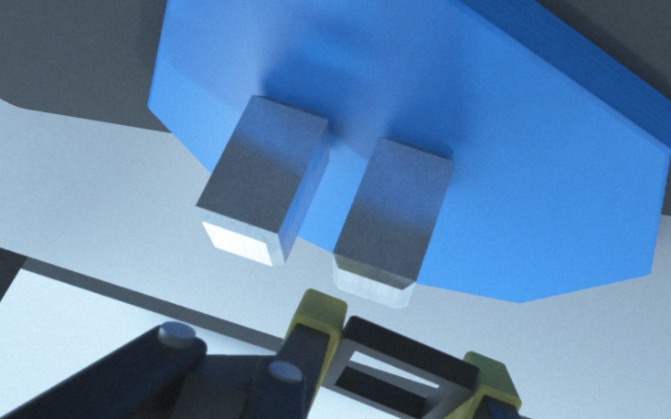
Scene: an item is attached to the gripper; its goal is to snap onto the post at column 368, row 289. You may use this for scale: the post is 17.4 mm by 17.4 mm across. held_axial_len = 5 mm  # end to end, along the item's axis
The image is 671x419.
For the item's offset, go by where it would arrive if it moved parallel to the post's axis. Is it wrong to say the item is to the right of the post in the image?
No
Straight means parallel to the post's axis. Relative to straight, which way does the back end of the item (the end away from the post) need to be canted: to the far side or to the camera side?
Far side
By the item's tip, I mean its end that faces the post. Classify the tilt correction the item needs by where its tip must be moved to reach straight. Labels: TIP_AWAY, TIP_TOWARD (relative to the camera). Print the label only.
TIP_TOWARD
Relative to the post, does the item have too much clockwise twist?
Yes.
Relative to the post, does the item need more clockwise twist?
No.
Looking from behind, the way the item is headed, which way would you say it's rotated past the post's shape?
Clockwise.
